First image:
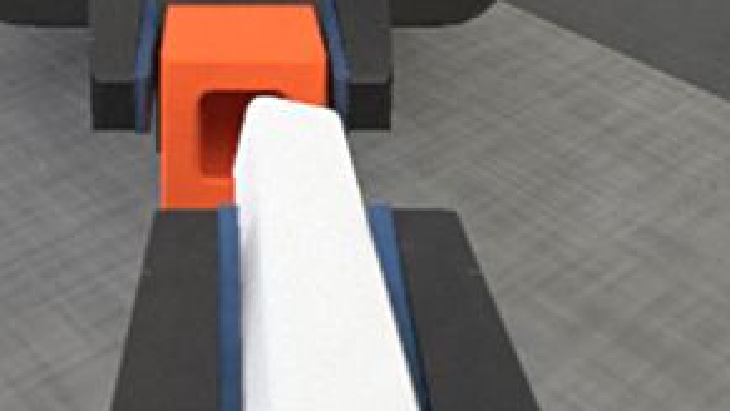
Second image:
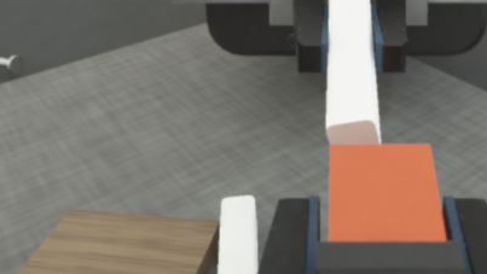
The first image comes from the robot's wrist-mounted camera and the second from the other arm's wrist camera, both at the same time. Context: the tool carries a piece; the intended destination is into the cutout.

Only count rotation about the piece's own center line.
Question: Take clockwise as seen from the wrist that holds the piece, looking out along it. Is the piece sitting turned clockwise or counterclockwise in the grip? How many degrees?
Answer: Clockwise, 12 deg

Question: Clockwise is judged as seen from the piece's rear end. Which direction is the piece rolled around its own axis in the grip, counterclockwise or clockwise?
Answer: Clockwise

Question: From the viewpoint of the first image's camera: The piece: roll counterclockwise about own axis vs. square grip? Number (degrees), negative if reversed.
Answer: -12

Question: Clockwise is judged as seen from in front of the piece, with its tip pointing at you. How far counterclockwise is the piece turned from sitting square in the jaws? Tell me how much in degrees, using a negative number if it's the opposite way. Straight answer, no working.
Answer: 12
